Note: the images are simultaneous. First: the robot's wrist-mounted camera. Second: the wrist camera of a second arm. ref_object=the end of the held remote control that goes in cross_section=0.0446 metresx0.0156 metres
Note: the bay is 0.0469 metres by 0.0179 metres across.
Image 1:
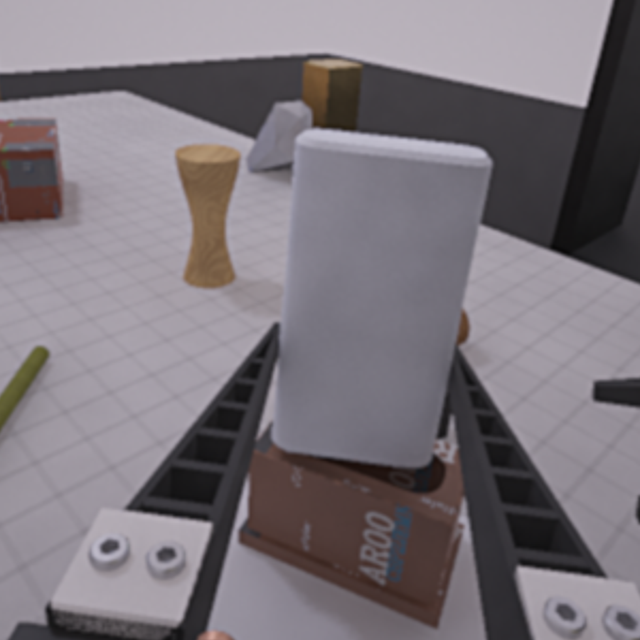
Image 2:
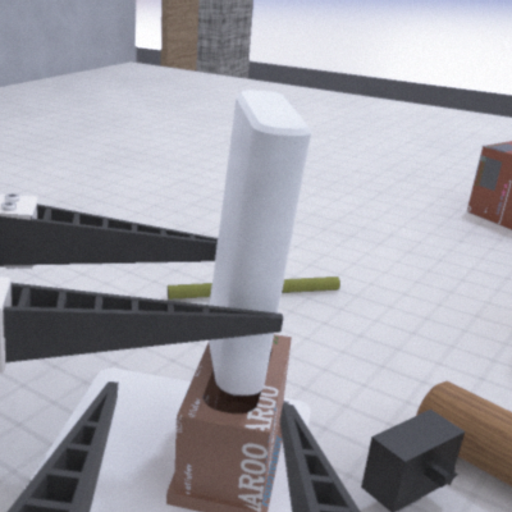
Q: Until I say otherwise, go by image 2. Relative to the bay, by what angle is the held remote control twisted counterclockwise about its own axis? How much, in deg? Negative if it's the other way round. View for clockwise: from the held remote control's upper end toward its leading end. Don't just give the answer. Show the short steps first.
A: Across its leading end, its midline runs from (214,357) to (251,358)
Matched to the bay, that would run from (215,354) to (251,362)
So it's rolled about 18° counterclockwise
=> 18
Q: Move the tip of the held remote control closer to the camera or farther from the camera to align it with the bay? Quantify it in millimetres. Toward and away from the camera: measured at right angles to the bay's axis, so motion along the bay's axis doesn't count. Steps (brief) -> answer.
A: Image 2: leading end at (232,358), bay at (239,372)
Image 1: leading end at (351,444), bay at (363,450)
Let g be the gap along the axis, d the offset away from image 2's camera, and s the offset to the right in image 2
s ≈ -2.6 mm
In image 2 it looks 4.6 mm out along the axis: 0.83 g + 0.56 d = 4.6
In image 1 it looks -3.7 mm across the axis (right is positive): -0.99 d + 0.11 s = -3.7
Solving: g = 3.2 mm, d = 3.4 mm
=> Closer, 3.4 mm
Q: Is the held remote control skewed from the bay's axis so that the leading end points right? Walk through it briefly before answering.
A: Leading end at (232,358)
50 mm back along its center line: (253,224)
If it were straight, that would be at (243,222)
The difference has a component of 10.3 px right
At about 3.27 px/mm, that's 10.3 / 3.27 = 3.1 mm
Its upper end leans asin(3.1 / 50) = 4° that way, so its leading end points left
=> No
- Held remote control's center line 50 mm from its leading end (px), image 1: (374,283)
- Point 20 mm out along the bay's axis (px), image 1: (371,393)
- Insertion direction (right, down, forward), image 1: [-0.07, 0.90, 0.43]
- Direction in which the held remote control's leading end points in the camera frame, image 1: [-0.10, 0.92, 0.38]
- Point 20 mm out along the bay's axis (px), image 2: (243,321)
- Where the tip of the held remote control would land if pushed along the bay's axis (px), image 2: (232,365)
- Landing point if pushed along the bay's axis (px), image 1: (350,453)
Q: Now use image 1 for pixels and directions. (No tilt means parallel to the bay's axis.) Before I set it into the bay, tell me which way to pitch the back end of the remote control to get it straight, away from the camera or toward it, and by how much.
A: Toward the camera by 4°
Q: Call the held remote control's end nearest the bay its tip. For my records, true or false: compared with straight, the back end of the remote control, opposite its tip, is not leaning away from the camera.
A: False
